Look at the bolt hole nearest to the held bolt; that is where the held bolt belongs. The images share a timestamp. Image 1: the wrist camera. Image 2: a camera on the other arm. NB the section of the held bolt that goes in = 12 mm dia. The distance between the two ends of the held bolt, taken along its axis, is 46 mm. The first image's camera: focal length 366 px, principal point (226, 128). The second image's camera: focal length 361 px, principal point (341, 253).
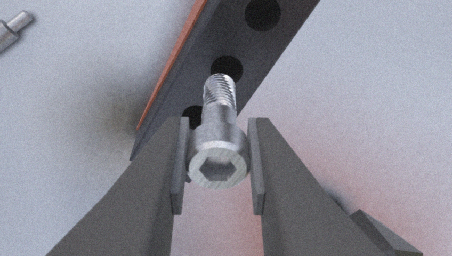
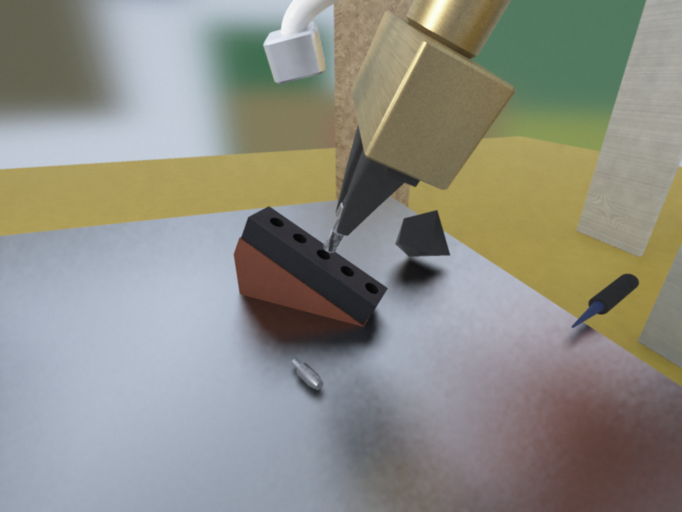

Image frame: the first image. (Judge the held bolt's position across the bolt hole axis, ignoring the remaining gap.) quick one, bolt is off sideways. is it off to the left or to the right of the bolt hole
to the left
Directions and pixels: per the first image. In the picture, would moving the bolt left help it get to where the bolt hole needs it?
No
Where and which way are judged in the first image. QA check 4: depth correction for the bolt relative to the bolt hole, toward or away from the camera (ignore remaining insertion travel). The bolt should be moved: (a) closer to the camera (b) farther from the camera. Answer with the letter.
a
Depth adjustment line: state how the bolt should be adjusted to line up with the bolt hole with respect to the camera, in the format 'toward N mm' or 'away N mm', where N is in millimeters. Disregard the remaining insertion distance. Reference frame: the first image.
toward 1.3 mm
